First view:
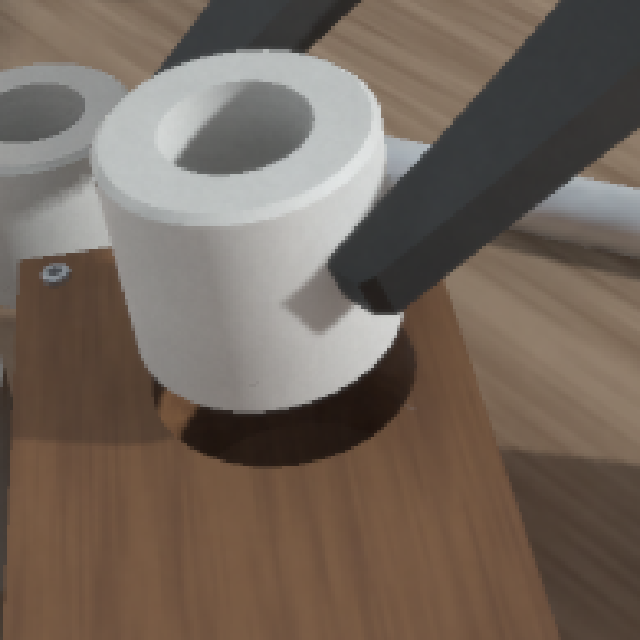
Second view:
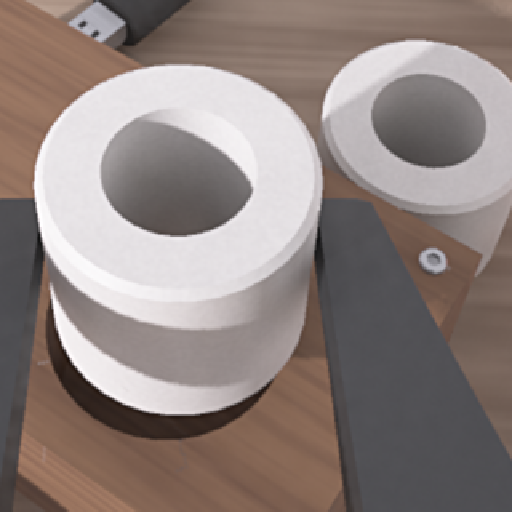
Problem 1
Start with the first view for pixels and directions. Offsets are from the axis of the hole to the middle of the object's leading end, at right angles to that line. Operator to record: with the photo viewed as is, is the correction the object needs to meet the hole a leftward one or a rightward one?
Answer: Rightward
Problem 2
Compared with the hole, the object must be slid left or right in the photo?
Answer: Right
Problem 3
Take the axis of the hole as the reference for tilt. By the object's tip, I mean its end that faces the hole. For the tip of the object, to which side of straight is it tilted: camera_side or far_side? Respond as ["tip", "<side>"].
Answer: ["tip", "far_side"]
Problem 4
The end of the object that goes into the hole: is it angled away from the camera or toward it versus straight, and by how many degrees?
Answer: Away from the camera, 2°
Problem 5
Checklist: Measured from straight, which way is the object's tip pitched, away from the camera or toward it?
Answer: The tip is pitched 2° away from the camera.
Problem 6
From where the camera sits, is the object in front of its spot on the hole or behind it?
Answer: behind
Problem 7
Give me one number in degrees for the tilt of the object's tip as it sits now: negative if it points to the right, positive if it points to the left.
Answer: -2°
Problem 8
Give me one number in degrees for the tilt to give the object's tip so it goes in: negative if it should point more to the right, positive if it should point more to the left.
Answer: +2°
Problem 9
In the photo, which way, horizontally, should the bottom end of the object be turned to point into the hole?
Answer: Left
